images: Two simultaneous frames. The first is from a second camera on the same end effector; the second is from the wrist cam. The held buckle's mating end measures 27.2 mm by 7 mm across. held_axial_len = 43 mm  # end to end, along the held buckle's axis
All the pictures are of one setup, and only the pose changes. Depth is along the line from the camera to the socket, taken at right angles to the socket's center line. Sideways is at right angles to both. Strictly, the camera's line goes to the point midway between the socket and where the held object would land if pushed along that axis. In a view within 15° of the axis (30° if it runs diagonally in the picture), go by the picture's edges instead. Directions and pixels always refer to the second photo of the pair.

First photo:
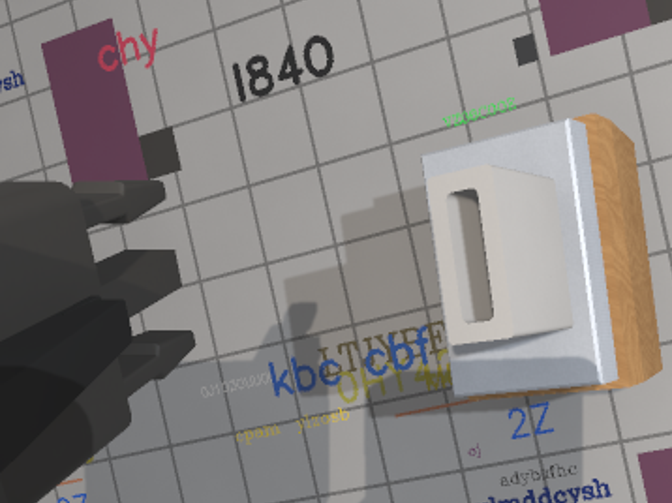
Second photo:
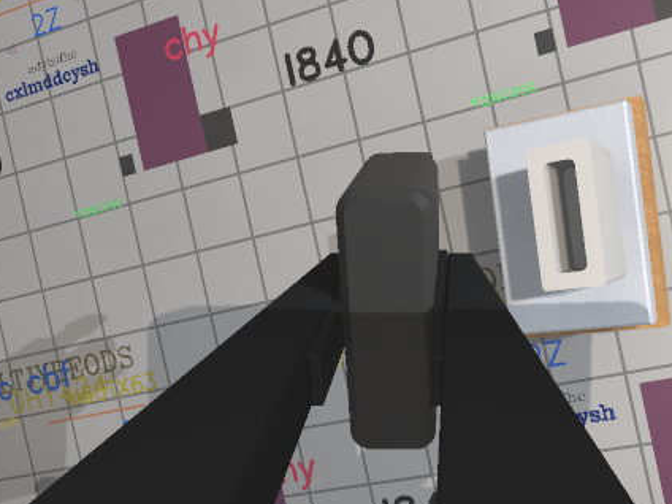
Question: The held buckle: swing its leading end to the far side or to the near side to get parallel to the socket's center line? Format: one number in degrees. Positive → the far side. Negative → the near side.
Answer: -24.5
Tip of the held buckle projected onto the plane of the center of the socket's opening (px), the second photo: (534, 225)
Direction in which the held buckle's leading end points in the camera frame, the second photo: [0.00, -0.36, 0.93]

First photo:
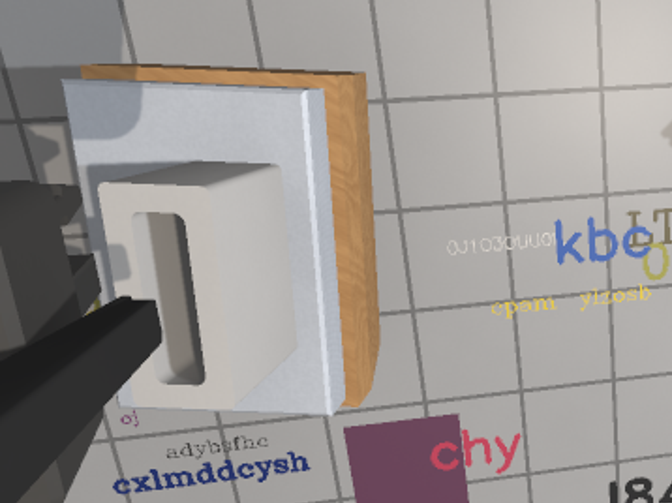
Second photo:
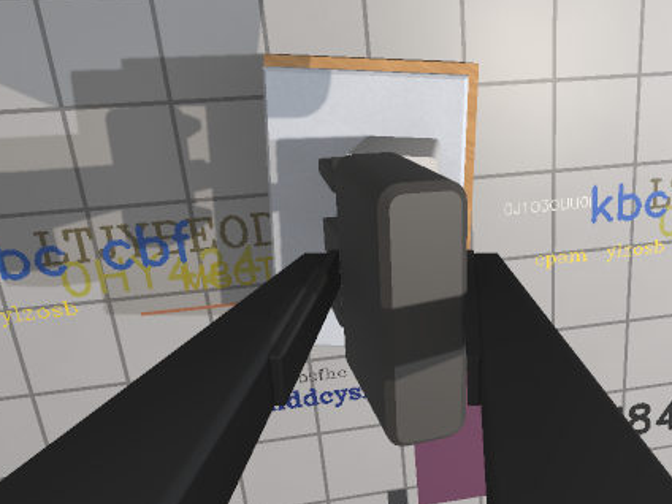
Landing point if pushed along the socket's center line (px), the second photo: (355, 214)
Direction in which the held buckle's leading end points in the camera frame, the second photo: [-0.37, -0.31, 0.88]

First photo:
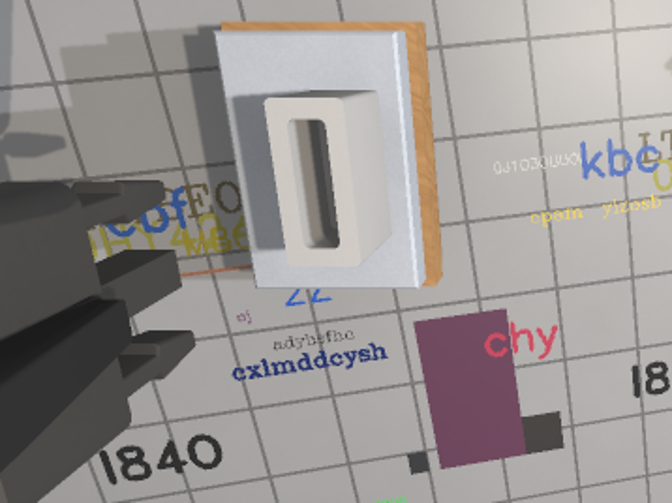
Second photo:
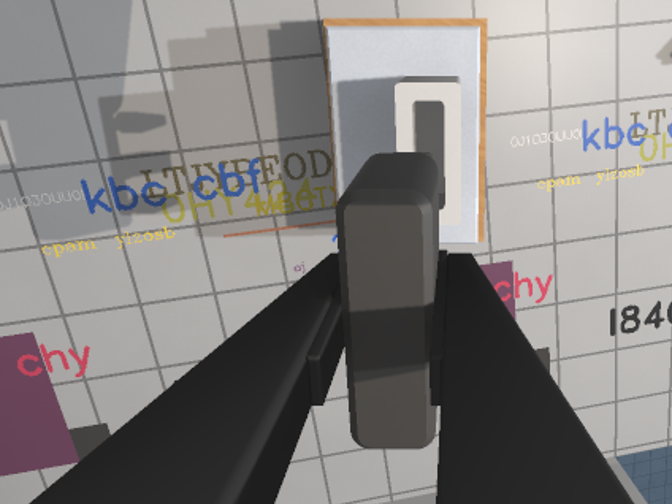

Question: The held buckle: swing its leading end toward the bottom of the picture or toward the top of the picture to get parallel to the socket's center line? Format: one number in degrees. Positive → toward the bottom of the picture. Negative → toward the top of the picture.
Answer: 0.0
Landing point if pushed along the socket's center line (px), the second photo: (428, 156)
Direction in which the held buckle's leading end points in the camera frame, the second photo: [0.00, -0.36, 0.93]

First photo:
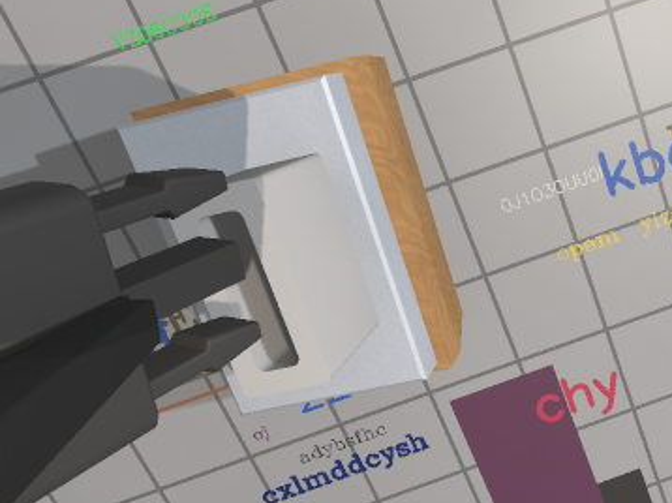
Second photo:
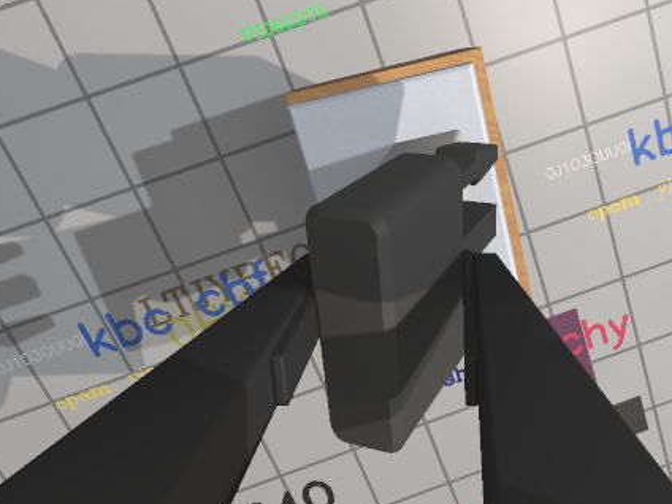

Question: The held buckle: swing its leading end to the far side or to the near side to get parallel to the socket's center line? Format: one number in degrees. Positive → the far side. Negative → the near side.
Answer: 7.7
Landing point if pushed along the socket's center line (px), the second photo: (478, 186)
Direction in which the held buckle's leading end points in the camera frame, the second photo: [0.35, -0.42, 0.84]

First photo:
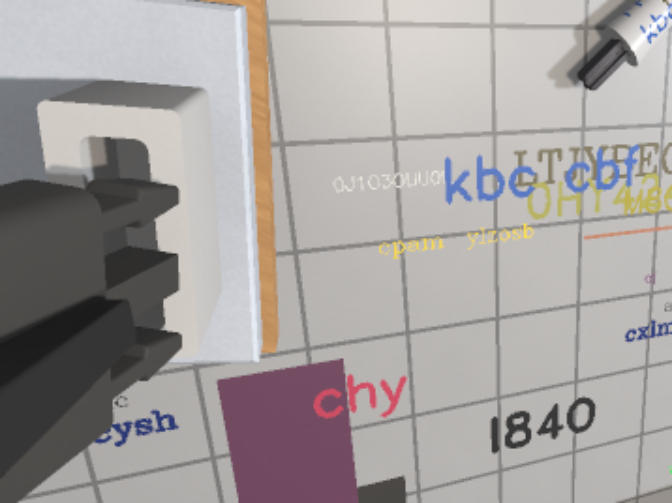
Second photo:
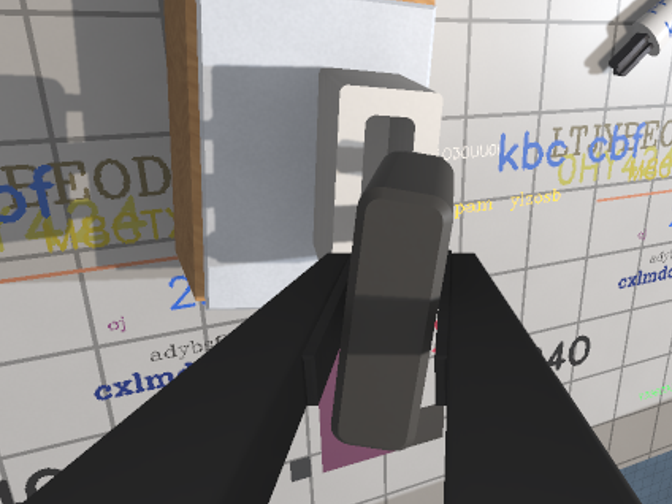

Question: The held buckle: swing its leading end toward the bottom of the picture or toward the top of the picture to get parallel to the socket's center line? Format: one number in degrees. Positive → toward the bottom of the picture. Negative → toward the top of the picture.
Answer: -2.9
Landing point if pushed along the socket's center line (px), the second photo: (407, 219)
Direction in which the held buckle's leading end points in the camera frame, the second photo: [0.00, -0.36, 0.93]
